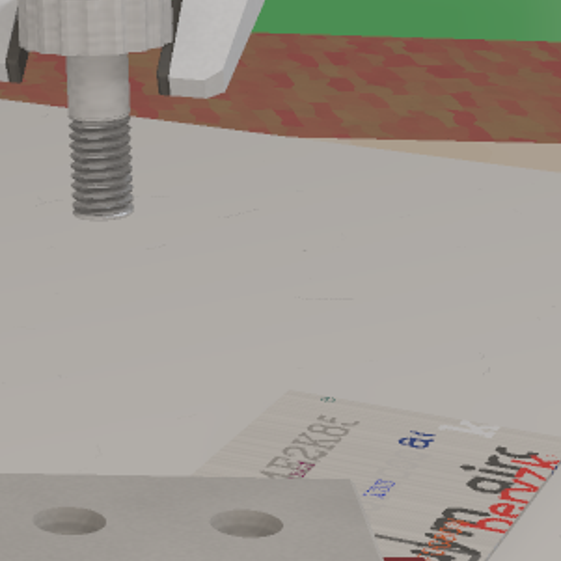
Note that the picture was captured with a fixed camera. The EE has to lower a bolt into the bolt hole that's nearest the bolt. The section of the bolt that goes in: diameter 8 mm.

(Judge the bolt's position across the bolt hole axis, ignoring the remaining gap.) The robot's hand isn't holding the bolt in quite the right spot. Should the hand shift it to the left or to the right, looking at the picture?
It should shift it to the left.

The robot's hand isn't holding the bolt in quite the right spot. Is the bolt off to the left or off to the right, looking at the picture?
It's off to the right.

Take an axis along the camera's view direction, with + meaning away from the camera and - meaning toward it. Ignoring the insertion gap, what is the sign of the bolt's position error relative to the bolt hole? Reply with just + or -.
+

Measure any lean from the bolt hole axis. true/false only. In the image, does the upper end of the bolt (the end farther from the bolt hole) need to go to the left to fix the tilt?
false

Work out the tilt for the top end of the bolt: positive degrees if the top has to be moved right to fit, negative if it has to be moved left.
+5°
